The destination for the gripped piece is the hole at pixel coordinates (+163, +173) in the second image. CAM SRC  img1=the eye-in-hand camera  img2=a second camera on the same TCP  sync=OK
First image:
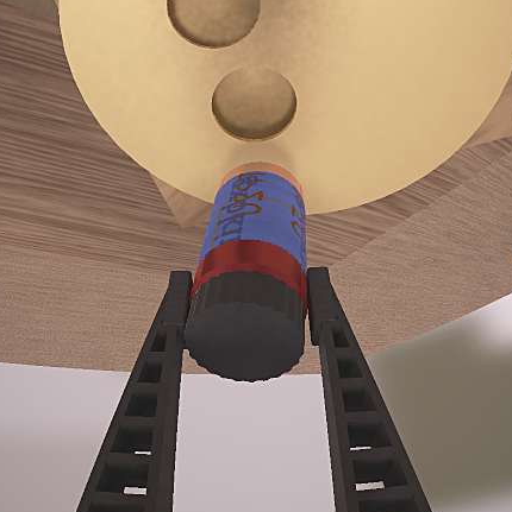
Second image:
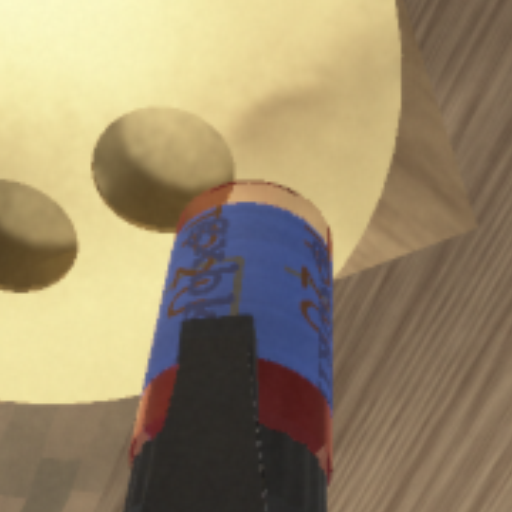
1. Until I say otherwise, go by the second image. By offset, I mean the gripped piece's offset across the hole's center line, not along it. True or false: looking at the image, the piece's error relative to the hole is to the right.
True
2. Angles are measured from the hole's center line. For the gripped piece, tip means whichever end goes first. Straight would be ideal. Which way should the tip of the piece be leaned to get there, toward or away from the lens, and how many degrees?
Away from the lens, 5°
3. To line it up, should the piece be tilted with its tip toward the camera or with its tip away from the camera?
Tilt it 5° with its tip away from the camera.
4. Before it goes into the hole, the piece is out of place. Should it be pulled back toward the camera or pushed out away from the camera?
Pushed out
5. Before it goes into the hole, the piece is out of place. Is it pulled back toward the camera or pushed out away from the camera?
Pulled back
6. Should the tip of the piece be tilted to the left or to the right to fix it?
The tip should be tilted to the left.
